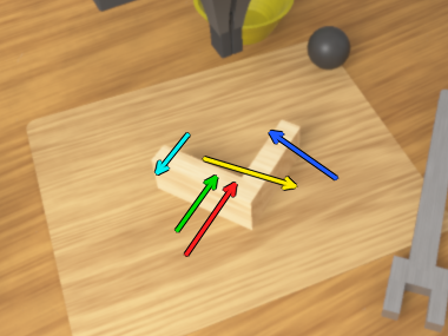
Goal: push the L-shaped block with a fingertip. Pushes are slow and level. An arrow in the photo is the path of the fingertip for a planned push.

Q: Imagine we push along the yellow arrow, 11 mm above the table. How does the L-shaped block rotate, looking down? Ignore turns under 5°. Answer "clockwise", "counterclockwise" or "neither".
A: clockwise
